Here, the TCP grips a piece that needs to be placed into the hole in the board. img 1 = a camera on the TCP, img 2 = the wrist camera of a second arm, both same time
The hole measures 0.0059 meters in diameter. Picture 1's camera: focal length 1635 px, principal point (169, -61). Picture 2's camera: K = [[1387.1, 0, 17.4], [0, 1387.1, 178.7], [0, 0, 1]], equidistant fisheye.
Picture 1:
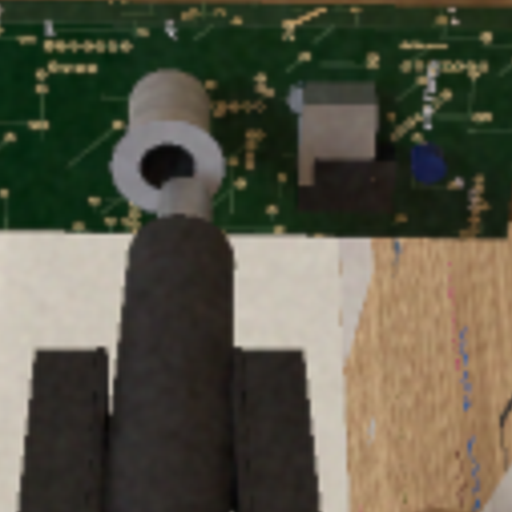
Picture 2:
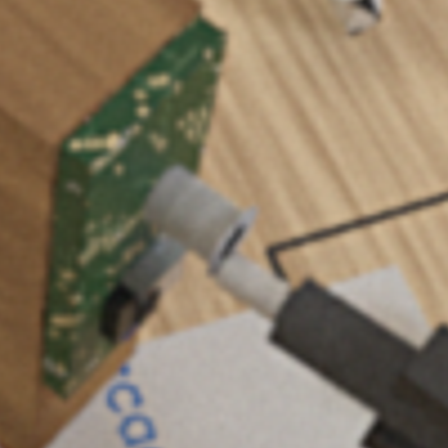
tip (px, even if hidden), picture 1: (185, 194)
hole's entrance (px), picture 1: (167, 167)
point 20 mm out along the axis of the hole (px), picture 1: (164, 291)
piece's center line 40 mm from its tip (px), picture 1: (167, 474)
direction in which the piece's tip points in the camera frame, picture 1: [0.04, -0.43, 0.90]
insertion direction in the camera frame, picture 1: [0.02, -0.45, 0.89]
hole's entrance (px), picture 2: (232, 241)
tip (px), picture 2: (221, 265)
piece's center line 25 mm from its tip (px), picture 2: (375, 366)
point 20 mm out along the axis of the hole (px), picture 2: (352, 326)
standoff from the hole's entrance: 0.0007 m
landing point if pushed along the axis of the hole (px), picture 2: (217, 262)
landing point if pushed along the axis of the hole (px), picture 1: (185, 190)

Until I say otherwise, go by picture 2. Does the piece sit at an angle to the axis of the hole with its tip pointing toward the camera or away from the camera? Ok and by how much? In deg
away, 1°

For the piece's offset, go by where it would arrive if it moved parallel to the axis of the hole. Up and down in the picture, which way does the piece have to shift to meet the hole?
Up

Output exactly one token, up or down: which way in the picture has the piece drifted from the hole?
down

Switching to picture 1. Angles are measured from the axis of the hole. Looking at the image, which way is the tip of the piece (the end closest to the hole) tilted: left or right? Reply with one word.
right

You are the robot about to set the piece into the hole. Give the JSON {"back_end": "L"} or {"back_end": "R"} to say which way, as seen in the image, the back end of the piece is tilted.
{"back_end": "L"}
